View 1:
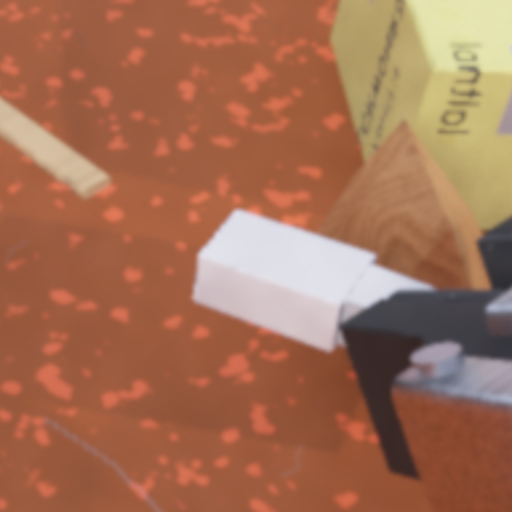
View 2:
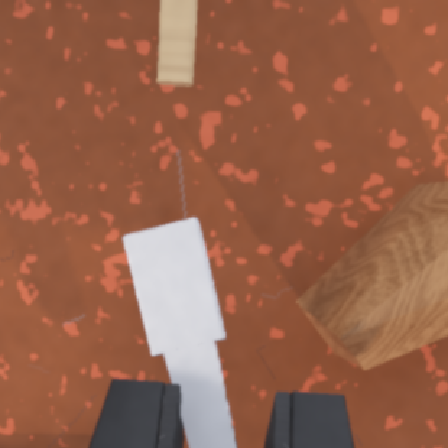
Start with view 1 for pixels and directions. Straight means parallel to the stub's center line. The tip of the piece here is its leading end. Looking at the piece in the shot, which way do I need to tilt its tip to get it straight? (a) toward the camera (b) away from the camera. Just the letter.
b
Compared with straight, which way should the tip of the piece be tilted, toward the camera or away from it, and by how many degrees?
Away from the camera, 8°
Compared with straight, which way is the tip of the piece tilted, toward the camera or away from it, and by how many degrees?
Toward the camera, 8°
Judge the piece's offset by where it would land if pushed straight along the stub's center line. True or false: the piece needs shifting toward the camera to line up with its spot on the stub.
False
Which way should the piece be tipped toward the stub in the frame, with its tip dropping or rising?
rising
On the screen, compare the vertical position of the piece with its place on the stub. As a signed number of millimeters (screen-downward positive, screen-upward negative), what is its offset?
-2.0 mm
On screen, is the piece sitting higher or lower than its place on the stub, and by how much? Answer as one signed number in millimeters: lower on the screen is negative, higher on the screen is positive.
+2.0 mm
